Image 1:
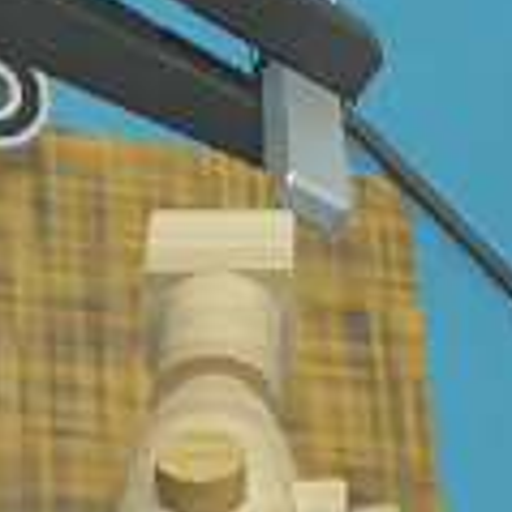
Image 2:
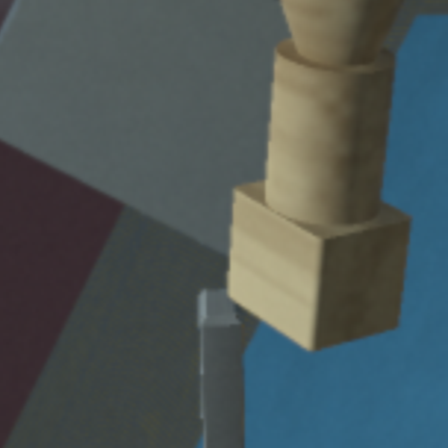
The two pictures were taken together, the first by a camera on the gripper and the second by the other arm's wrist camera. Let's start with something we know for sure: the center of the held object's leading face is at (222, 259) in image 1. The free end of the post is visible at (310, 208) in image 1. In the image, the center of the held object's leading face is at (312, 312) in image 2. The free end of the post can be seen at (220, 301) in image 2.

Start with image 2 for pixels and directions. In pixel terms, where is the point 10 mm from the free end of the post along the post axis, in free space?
(218, 202)
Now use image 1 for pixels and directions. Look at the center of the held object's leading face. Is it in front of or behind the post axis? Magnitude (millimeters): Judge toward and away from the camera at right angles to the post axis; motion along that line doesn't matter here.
behind, 4 mm
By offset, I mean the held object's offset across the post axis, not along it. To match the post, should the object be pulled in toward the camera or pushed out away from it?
Pulled in
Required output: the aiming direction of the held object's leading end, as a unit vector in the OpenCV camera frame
[0.03, -0.59, 0.80]
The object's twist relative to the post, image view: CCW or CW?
CCW
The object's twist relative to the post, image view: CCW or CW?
CCW
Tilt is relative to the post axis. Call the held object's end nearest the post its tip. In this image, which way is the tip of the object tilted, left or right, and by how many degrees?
Right, 2 degrees
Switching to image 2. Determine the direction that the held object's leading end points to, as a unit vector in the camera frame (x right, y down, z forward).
[-0.07, 0.88, 0.48]
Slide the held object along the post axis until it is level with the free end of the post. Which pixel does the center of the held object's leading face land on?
(312, 319)
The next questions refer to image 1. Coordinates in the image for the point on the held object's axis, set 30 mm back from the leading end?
(211, 444)
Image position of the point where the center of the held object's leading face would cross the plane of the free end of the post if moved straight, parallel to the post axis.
(222, 256)
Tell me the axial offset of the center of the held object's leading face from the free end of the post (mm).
1 mm
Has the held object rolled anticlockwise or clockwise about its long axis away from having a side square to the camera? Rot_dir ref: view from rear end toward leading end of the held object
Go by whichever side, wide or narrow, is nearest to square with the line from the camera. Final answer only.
anticlockwise
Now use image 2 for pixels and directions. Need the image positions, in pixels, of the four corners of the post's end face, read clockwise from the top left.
(202, 288), (238, 287), (239, 316), (202, 317)
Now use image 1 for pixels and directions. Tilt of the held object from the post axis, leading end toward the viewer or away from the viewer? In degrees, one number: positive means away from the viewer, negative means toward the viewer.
-4
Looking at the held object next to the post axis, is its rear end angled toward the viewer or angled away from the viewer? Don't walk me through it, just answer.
away
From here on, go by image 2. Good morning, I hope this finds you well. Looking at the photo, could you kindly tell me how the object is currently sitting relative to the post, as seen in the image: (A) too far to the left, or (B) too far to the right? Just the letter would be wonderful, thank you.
B
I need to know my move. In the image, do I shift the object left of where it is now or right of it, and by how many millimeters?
Left of it, 8 mm
